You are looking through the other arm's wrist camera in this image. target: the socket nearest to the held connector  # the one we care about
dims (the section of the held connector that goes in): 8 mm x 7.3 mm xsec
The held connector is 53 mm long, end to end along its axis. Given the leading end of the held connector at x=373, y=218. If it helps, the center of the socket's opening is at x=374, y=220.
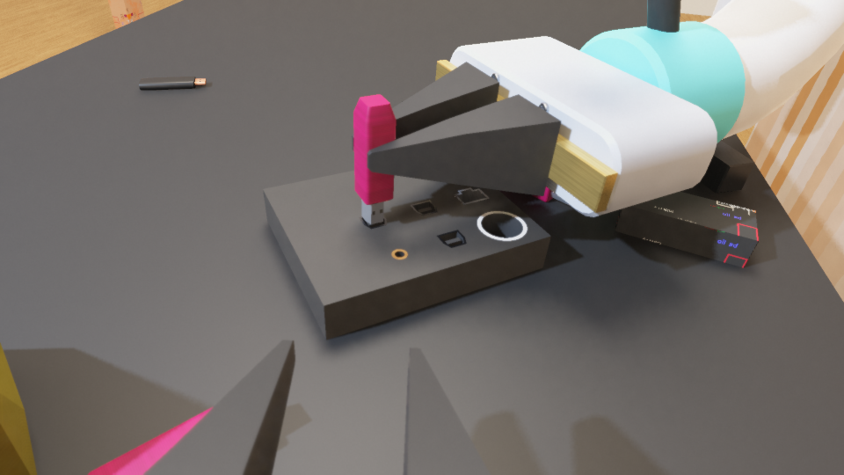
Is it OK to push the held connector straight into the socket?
Yes. It's lined up and straight, so slide it straight in.

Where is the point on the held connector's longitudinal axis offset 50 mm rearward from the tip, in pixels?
x=374, y=107

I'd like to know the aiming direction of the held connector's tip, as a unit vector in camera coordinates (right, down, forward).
[-0.05, 0.79, 0.60]

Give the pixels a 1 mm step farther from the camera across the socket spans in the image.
1.4

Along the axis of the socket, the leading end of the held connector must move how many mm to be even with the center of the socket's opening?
1.1 mm

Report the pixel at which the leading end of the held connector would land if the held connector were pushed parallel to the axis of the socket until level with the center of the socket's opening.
x=373, y=220
